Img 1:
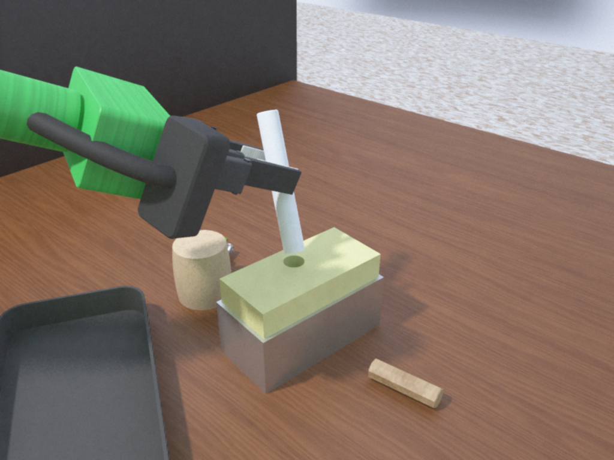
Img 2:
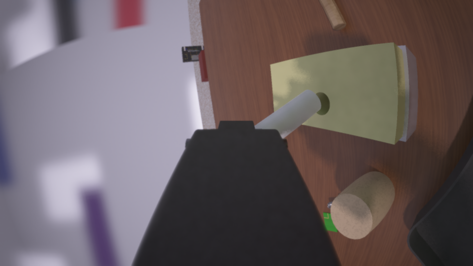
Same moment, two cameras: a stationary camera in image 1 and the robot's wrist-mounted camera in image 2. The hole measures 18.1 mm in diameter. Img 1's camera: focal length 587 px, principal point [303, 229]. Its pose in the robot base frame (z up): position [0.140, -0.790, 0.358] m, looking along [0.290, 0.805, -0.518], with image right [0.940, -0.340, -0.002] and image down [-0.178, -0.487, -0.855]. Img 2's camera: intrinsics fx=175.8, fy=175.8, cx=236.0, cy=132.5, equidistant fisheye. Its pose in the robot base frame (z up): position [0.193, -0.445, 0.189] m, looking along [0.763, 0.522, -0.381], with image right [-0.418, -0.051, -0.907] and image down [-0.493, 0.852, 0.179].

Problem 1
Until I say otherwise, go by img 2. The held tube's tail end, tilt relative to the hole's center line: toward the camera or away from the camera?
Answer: Away
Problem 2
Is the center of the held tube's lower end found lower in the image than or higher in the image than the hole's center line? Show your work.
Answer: Leading end at [312, 100], hole at [320, 103]
Gap along the axis ≈ 12.7 mm
Pushed straight in, it lands at [322, 99]
Its miss has a component of 4.1 px up in the image
Scale that way ≈ 1.3 px/mm
Offset = 4.1 / 1.3 = 3.2 mm
Answer: Higher
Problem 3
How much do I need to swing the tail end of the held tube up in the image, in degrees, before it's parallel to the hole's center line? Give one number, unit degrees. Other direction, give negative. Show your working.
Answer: Leading end at [312, 100]
30 mm back along its center line: [281, 123]
If it were straight, that would be at [280, 103]
The difference has a component of 19.7 px down in the image
At about 1.57 px/mm, that's 19.7 / 1.57 = 12.5 mm
Its tail end leans asin(12.5 / 30) = 25° that way, so its leading end points up in the image
Answer: 25
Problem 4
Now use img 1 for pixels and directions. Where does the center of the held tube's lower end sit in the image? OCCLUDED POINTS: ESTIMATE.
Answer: [294, 251]
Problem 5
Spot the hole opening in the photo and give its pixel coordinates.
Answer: [293, 261]
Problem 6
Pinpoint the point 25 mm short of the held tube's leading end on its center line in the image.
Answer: [288, 221]
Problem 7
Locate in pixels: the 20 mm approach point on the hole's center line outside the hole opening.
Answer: [293, 241]
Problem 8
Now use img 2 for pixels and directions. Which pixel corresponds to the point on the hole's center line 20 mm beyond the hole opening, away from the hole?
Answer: [303, 105]
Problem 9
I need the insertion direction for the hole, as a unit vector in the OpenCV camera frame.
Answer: [0.91, -0.18, 0.38]
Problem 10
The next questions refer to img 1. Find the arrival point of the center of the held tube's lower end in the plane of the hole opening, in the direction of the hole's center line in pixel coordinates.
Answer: [294, 264]
